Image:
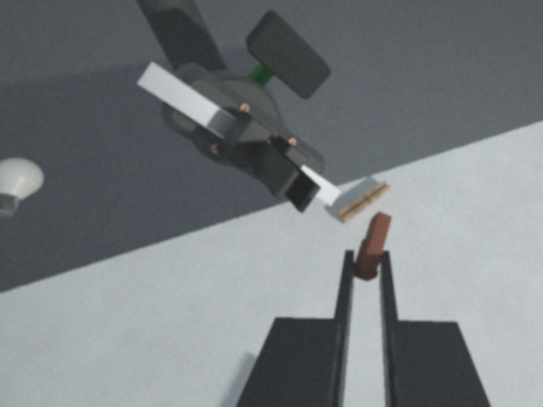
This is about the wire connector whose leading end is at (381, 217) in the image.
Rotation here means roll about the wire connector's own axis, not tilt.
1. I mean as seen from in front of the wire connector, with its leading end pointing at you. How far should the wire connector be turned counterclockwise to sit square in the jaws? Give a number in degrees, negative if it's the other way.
-18.5
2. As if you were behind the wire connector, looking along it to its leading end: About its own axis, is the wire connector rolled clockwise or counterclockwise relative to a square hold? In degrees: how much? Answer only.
clockwise, 18.5 degrees
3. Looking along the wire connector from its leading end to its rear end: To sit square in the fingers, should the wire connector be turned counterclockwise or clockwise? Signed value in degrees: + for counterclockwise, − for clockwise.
-18.5
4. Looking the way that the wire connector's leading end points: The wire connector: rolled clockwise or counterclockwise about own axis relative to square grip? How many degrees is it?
clockwise, 18.5 degrees
